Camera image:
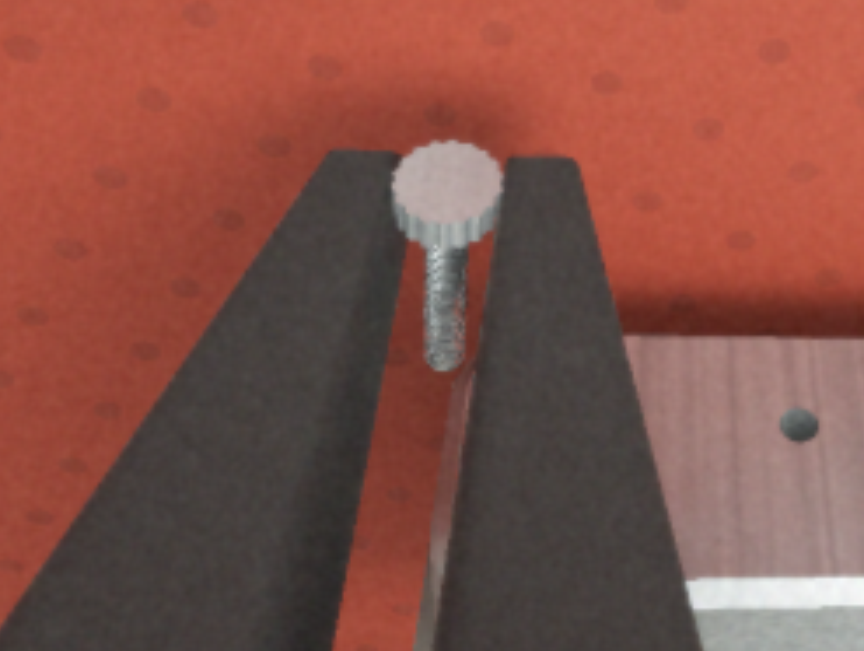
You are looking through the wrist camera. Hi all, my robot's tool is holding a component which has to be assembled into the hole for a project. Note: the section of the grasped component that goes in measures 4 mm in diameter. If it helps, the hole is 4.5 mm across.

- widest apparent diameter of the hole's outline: 40 px
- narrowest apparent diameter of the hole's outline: 34 px
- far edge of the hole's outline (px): [798, 407]
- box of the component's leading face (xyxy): [425, 339, 464, 371]
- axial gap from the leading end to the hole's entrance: 8.9 mm
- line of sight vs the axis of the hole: 37°

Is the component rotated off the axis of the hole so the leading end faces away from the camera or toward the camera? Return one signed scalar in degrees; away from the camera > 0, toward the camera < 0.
6

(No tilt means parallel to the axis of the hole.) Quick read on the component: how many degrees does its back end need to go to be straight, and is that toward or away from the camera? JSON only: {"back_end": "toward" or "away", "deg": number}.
{"back_end": "away", "deg": 6}

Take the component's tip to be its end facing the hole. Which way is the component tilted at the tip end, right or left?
Left

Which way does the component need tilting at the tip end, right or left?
Right
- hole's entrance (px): [799, 424]
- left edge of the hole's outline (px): [779, 424]
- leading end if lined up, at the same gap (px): [809, 373]
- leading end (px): [445, 355]
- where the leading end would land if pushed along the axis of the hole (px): [447, 409]
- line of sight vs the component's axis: 32°
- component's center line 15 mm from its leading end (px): [446, 269]
